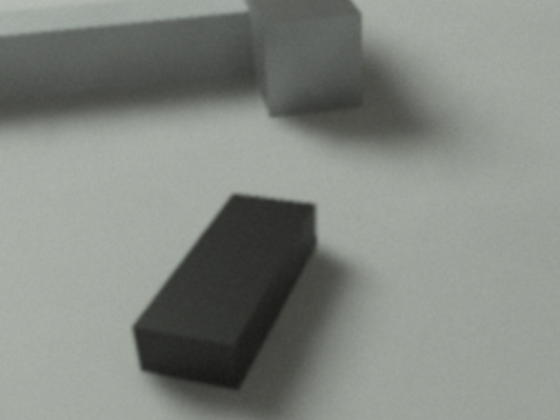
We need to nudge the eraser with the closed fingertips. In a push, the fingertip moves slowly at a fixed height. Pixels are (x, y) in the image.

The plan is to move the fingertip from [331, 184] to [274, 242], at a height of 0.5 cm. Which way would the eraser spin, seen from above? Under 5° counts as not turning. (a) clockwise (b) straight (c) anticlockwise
b
